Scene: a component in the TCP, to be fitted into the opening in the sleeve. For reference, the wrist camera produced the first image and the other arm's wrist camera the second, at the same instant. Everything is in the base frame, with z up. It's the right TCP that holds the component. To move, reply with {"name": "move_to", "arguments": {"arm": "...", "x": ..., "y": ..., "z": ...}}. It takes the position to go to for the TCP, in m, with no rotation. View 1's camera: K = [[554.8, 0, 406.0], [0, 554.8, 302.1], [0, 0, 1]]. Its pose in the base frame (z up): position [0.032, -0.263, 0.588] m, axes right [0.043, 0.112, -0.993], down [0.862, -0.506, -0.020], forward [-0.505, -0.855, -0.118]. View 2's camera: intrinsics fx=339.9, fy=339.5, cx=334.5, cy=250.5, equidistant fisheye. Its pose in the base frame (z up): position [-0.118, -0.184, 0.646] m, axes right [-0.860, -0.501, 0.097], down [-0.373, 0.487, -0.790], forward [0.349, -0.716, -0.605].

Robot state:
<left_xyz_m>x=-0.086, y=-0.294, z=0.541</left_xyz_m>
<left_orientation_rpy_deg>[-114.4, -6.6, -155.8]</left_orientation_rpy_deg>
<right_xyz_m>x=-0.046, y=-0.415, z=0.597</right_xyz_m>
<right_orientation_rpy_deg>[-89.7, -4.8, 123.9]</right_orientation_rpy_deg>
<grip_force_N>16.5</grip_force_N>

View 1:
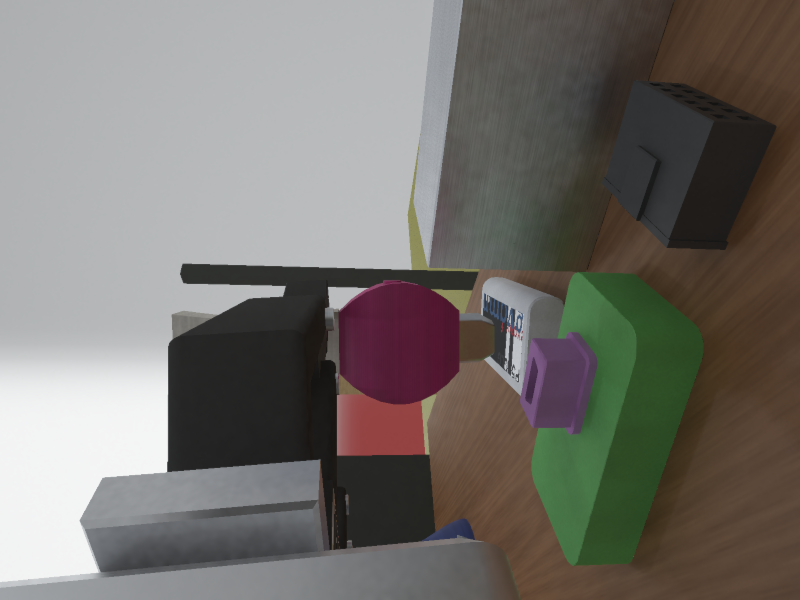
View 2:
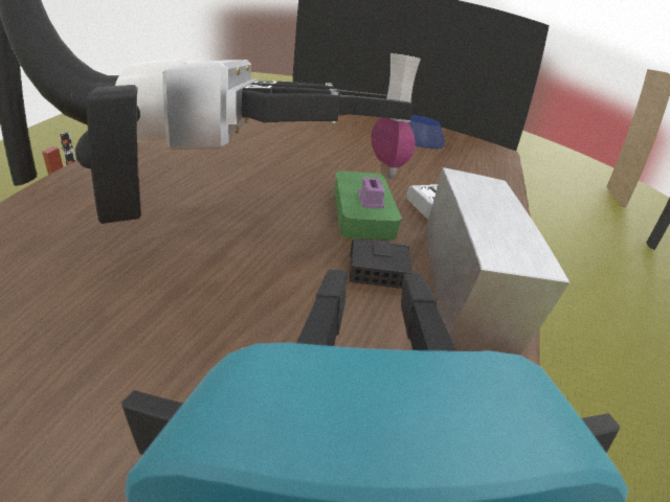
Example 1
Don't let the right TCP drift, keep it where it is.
{"name": "move_to", "arguments": {"arm": "right", "x": -0.046, "y": -0.415, "z": 0.597}}
